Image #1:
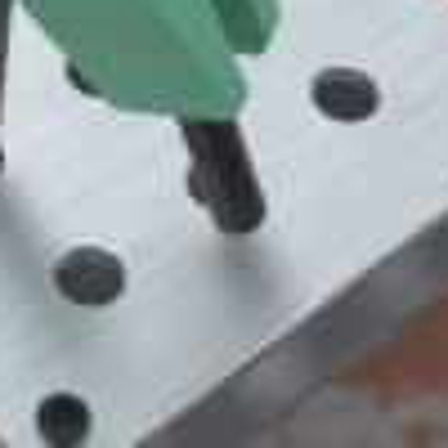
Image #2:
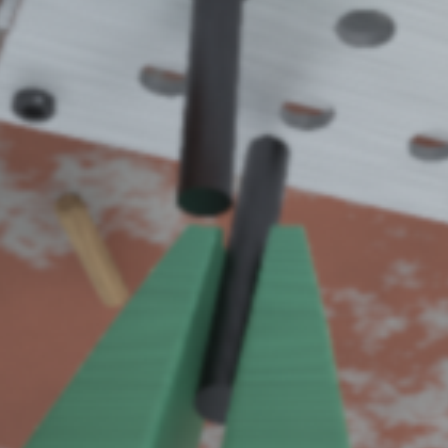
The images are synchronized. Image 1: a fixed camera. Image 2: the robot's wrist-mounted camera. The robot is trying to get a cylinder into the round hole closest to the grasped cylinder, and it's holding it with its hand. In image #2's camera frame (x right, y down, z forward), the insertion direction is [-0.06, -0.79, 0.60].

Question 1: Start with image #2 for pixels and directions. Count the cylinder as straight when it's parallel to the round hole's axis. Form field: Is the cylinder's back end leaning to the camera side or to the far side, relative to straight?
The back end leans 19° to the camera side.
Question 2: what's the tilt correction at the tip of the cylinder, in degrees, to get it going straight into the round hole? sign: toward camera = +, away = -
+19°
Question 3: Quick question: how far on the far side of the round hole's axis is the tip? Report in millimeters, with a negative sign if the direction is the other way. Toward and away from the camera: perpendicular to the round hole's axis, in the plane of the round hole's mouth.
3.8
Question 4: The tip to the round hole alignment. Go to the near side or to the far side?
Near side
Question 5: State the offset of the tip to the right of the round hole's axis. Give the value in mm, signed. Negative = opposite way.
-4.5
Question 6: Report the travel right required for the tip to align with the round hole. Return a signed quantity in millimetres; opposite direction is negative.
4.5
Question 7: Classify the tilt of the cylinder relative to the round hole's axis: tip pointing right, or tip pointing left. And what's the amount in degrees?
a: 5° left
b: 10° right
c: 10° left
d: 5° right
d
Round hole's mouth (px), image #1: (220, 183)
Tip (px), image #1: (240, 213)
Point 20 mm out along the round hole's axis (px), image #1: (240, 52)
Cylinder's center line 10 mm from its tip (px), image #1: (214, 143)
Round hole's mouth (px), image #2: (306, 114)
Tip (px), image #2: (268, 153)
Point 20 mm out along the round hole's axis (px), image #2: (305, 256)
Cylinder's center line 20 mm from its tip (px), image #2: (248, 259)
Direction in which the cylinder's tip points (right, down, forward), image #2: [-0.01, -0.55, 0.83]
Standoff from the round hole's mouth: 3.2 mm
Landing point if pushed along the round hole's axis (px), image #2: (269, 131)
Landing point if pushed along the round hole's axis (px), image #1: (236, 233)
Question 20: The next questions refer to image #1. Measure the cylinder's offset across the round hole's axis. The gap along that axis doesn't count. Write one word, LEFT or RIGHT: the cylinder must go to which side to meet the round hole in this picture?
LEFT
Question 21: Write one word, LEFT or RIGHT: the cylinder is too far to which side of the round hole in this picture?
RIGHT
